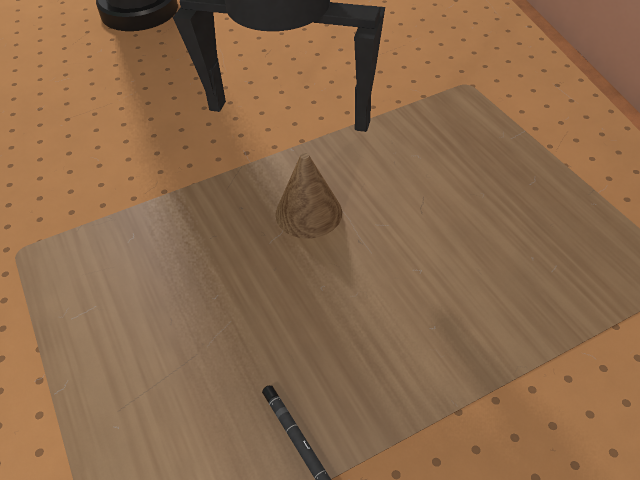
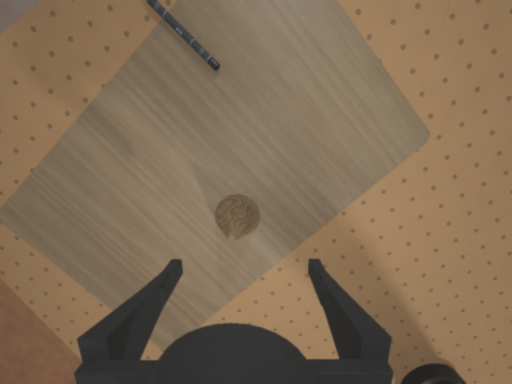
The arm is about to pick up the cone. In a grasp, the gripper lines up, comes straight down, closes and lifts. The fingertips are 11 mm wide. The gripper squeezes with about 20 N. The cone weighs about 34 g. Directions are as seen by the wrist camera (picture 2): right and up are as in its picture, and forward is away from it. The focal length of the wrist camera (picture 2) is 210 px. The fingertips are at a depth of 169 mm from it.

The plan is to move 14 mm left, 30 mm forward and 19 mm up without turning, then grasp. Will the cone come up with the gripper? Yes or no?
Yes

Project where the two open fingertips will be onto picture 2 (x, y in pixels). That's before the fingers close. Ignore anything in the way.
[178, 235] and [285, 234]

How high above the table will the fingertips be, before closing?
56 mm
